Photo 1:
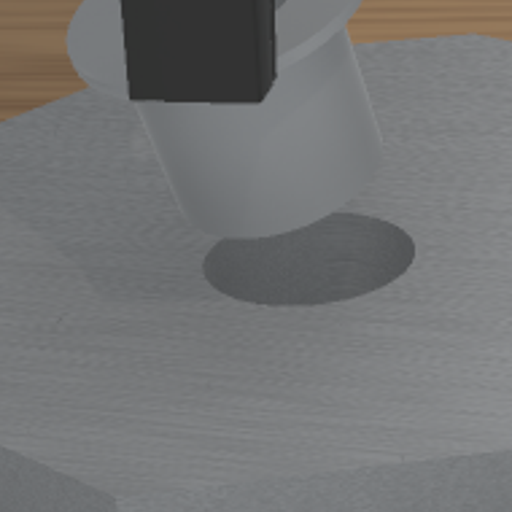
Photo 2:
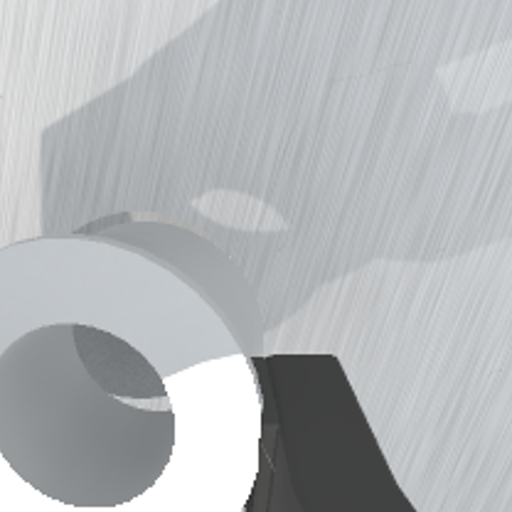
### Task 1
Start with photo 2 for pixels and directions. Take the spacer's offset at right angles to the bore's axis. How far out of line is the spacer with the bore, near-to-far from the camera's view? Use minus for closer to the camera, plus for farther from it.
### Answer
-3.8 mm
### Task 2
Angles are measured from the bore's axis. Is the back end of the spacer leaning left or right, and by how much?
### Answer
Left, 15°
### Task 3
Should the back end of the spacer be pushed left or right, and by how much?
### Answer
Right, 15°
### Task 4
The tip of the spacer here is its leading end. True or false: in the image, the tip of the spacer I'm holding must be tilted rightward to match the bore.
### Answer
False
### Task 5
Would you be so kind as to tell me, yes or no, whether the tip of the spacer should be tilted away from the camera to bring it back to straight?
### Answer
No
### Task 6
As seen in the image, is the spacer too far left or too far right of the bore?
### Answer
Too far right
